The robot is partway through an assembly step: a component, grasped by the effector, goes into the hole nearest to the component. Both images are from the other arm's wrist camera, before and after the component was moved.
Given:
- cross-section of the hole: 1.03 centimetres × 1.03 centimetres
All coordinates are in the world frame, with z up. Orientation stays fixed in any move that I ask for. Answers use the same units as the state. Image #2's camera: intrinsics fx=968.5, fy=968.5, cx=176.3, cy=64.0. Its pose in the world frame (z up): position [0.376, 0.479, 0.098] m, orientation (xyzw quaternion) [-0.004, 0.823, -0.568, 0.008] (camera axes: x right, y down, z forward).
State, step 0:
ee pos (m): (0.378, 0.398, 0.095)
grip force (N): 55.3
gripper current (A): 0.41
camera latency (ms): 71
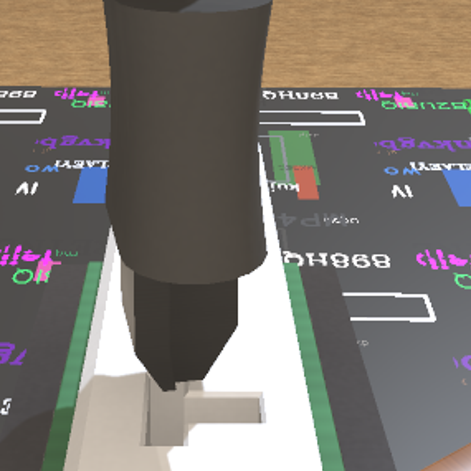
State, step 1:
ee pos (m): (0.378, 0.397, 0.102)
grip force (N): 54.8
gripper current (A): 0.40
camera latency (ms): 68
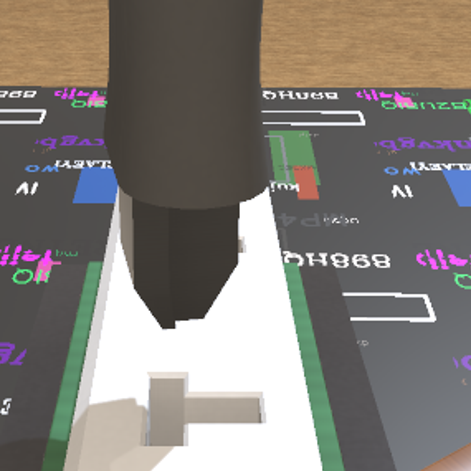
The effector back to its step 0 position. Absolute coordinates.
(0.378, 0.398, 0.095)

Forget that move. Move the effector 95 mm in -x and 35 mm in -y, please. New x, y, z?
(0.283, 0.362, 0.102)
